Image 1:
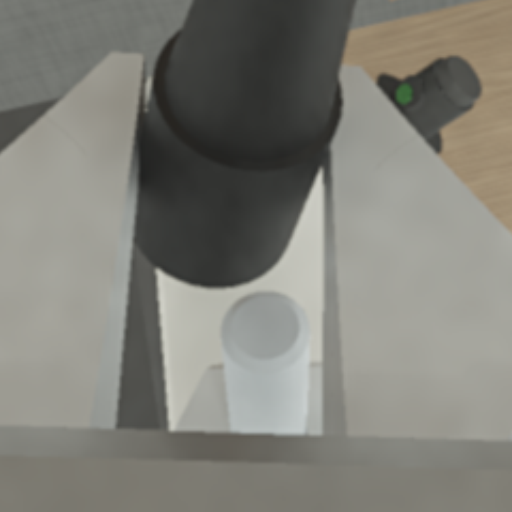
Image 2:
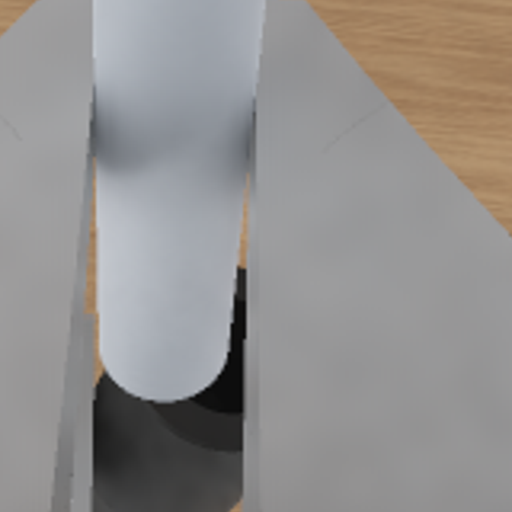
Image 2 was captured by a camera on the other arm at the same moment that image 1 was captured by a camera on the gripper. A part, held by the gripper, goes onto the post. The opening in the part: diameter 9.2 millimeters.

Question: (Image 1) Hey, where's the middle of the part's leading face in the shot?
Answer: (210, 215)

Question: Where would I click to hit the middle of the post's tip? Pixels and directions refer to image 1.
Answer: (265, 327)

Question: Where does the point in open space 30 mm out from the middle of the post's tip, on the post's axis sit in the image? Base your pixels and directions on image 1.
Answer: (260, 171)

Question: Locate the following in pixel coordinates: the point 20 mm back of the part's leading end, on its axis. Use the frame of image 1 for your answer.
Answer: (250, 85)

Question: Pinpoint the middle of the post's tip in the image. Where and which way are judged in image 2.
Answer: (163, 348)

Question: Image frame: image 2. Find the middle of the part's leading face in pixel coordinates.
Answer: (226, 354)

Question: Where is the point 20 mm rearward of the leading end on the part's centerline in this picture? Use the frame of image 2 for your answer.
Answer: (167, 445)

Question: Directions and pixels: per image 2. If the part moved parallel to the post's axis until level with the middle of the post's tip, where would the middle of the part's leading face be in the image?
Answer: (235, 276)

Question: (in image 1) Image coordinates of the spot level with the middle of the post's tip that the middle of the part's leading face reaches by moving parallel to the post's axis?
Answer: (216, 275)

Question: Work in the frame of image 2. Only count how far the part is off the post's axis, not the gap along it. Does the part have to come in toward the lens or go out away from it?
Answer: in

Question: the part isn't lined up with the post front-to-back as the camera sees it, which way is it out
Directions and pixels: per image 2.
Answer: back, away from the camera

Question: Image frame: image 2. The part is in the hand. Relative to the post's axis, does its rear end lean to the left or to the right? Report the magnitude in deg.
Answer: 11.5° left

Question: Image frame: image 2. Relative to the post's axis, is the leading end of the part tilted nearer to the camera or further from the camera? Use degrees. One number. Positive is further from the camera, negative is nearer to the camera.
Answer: -2.2

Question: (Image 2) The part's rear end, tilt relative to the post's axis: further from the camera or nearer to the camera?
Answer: Further
